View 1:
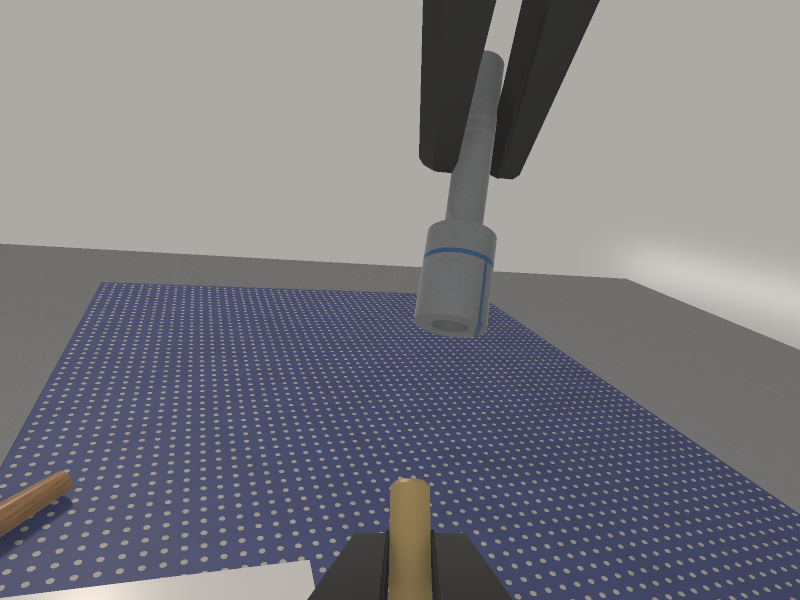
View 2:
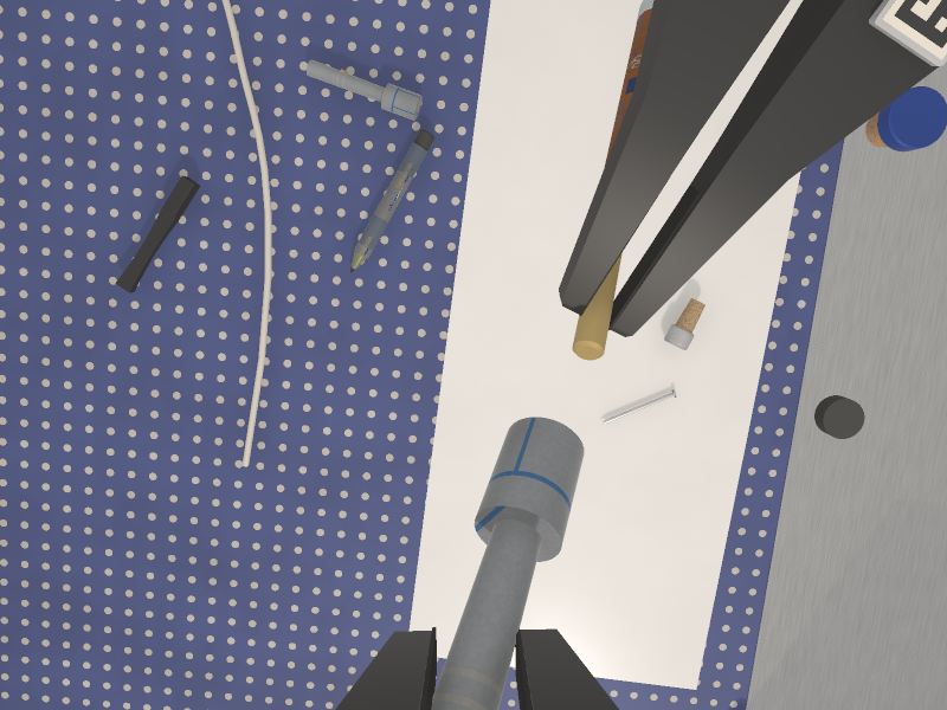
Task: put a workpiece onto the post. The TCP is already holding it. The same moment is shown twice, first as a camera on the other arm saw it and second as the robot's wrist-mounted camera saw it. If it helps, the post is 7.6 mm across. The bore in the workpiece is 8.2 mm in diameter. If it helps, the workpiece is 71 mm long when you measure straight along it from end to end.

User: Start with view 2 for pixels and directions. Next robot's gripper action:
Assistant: Tilt the workpiece's rear end 3 degrees right and 15 degrees away from the camera, pivoting on its leading end. Shift the workpiece 4.9 mm right and 10.0 mm away from the camera. Then push it straight on.
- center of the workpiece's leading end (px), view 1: (449, 326)
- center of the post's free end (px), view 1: (410, 482)
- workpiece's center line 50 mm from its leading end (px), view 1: (475, 133)
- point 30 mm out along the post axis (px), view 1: (410, 344)
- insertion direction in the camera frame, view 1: [0.00, 0.84, -0.54]
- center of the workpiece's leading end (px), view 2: (545, 444)
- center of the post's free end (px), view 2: (587, 353)
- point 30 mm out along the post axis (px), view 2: (564, 467)
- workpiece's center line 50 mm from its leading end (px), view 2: (466, 702)
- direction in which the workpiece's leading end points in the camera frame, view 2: [0.29, -0.63, 0.72]
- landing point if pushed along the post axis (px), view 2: (571, 324)
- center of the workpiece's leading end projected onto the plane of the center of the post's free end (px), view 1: (456, 472)

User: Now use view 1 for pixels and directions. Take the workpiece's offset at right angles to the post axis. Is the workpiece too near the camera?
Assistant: Yes

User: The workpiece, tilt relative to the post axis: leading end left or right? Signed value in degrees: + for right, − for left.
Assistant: -9

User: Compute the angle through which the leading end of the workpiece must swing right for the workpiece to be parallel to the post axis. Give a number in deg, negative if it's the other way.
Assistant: 9
